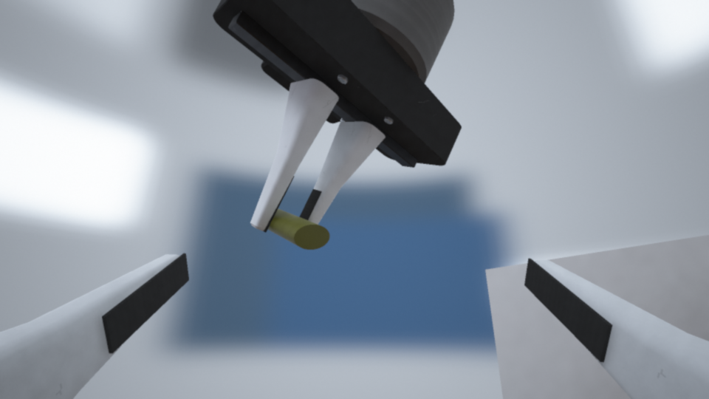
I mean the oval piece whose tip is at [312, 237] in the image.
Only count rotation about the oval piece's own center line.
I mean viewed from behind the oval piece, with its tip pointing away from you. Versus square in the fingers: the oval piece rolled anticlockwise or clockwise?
Clockwise
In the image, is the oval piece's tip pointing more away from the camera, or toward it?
Toward
